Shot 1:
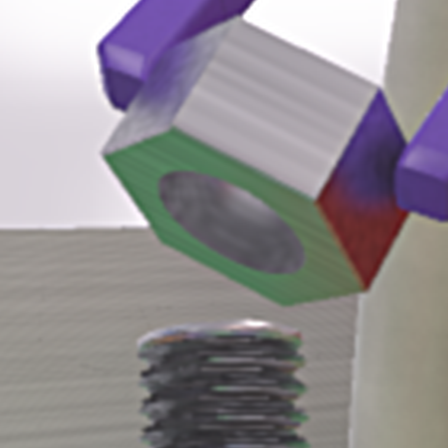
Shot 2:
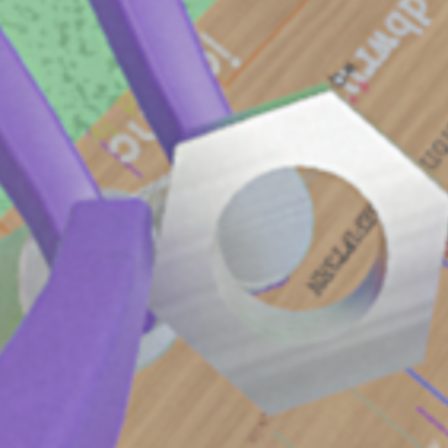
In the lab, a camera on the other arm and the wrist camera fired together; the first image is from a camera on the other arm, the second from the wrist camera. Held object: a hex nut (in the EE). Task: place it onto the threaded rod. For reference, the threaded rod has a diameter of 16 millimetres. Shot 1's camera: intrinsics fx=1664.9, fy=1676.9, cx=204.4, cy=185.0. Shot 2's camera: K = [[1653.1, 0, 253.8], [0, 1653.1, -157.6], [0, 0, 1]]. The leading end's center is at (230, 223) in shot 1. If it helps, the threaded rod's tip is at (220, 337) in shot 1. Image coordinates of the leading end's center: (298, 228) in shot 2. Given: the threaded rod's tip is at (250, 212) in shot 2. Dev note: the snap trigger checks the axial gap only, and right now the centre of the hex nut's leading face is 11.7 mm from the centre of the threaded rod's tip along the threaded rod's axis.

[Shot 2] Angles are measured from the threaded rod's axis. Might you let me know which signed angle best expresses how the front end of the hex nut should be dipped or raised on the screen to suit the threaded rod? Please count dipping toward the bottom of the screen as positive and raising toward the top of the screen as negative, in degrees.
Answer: +8°

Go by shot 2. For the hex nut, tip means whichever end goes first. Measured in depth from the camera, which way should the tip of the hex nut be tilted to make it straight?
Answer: Toward the camera

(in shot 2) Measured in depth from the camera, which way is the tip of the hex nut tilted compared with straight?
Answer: Away from the camera

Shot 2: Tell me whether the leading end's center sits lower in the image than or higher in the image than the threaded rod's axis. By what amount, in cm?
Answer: Lower, 0.34 cm

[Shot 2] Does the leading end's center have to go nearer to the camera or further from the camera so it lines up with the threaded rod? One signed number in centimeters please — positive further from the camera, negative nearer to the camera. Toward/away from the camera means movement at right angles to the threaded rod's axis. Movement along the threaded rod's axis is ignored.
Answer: +0.17

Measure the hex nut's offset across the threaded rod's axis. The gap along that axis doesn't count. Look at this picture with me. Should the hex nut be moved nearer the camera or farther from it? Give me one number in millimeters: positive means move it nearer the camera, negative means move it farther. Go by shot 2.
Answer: -1.7 mm

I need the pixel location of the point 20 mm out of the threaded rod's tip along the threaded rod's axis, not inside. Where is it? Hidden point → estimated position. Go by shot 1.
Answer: (212, 131)

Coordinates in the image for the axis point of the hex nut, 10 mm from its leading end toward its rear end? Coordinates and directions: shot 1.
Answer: (277, 144)

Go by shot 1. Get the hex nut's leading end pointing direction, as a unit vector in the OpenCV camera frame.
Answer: [-0.48, 0.78, -0.41]

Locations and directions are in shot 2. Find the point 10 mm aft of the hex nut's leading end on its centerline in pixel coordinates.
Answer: (299, 246)

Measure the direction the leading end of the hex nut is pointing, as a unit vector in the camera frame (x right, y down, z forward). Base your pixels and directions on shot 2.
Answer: [0.02, 0.06, 1.00]

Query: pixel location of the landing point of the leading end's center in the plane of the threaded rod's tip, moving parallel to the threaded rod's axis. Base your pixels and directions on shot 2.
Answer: (250, 249)

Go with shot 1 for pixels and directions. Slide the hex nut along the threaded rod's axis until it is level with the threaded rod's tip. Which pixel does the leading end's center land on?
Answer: (235, 343)

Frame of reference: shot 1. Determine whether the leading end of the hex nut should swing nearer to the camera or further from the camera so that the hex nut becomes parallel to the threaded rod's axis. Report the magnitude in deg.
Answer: Further, 13 deg

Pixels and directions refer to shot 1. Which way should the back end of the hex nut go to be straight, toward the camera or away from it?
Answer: Toward the camera, by 13°.
